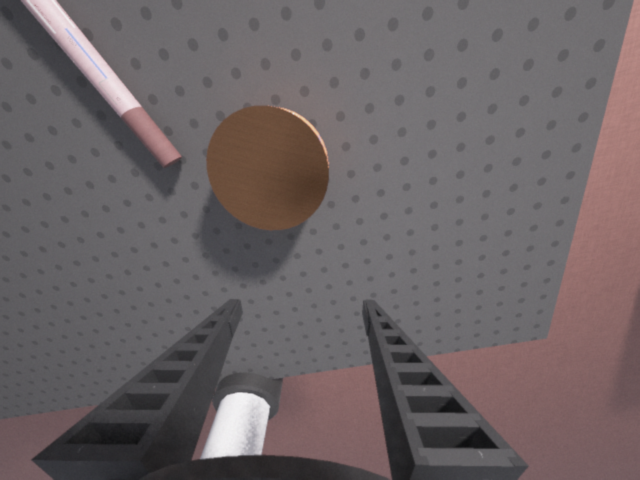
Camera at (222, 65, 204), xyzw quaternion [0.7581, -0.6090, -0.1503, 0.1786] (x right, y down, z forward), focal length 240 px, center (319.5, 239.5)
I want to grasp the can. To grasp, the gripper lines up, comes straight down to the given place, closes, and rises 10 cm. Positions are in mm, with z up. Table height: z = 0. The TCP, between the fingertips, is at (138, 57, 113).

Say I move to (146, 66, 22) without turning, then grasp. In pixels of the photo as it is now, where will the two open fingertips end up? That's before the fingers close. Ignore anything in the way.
(264, 219) and (337, 219)

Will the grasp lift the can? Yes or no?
No
